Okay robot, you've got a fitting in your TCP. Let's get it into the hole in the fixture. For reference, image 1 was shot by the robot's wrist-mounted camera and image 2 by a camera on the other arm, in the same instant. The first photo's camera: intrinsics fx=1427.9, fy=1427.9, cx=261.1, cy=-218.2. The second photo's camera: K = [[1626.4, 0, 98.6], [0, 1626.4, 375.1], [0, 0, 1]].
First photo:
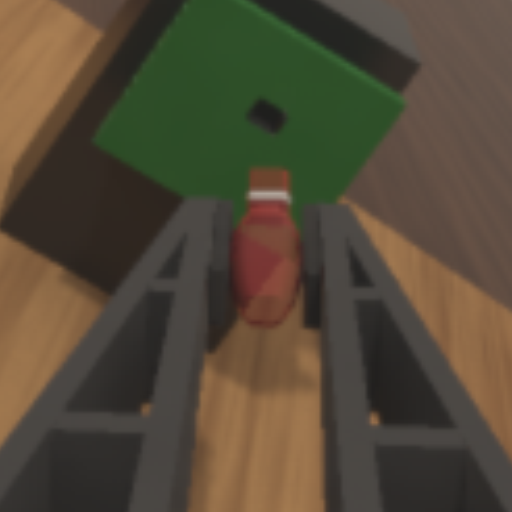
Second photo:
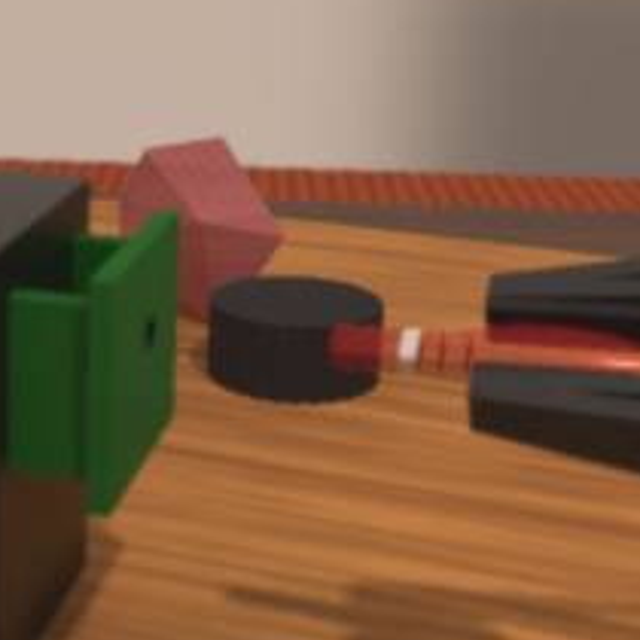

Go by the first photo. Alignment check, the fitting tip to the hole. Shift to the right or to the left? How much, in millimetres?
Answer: 0.3 mm right
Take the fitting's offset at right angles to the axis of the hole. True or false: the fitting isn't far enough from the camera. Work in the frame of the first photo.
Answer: True
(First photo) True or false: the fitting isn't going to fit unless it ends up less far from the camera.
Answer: False
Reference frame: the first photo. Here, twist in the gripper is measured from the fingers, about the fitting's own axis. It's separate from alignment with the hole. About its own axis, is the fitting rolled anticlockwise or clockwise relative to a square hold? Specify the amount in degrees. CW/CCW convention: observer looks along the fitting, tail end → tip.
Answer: Can't tell exactly from this view: probably between 4° clockwise and 27° anticlockwise. I'd look again from closer, or from another side.
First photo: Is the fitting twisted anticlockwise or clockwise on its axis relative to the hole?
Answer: anticlockwise
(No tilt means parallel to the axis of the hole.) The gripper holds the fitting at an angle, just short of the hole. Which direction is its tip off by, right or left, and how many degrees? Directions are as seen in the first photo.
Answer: Right, 2 degrees
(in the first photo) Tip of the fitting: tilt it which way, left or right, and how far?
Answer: 2° to the left
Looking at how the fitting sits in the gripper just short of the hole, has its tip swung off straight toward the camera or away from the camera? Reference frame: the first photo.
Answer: Its tip has swung 6° away from the camera.
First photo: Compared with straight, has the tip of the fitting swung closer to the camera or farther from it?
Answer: farther
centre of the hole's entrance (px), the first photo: (267, 116)
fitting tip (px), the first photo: (269, 179)
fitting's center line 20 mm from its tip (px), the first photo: (266, 247)
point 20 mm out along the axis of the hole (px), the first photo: (272, 185)
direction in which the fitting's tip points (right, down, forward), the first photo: [0.02, -0.09, 1.00]
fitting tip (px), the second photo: (332, 346)
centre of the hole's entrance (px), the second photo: (149, 334)
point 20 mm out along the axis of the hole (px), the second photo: (314, 351)
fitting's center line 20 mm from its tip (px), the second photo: (507, 358)
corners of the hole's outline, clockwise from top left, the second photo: (155, 314), (154, 342), (144, 355), (145, 326)
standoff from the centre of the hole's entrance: 22.2 mm
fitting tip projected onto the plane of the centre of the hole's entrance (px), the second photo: (147, 328)
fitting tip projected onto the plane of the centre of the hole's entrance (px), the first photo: (263, 103)
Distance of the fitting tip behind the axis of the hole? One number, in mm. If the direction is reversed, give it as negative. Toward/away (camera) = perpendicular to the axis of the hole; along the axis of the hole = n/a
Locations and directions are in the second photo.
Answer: -1.8
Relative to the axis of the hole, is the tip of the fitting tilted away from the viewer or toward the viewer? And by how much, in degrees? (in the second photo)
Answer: 6° away
